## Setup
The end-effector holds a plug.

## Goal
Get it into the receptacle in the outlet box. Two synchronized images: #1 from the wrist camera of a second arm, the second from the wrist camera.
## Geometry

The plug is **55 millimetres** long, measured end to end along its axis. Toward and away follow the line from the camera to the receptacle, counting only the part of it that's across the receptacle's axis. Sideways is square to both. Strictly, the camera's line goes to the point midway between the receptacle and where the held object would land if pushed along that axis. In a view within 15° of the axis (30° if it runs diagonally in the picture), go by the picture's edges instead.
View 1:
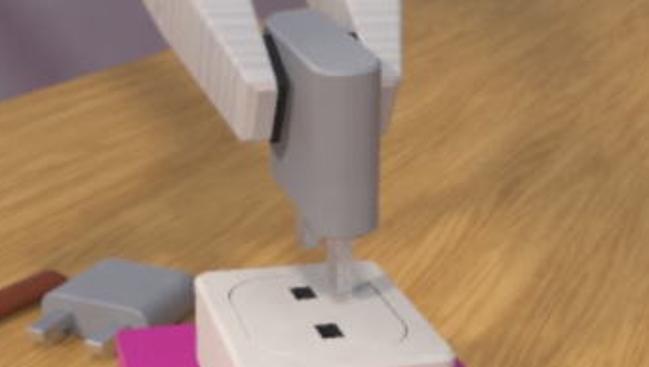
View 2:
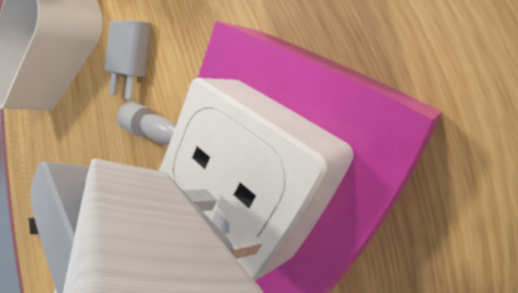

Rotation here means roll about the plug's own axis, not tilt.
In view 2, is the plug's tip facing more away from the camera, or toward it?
away
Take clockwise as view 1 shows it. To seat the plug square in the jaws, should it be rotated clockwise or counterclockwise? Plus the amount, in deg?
clockwise, 5 degrees
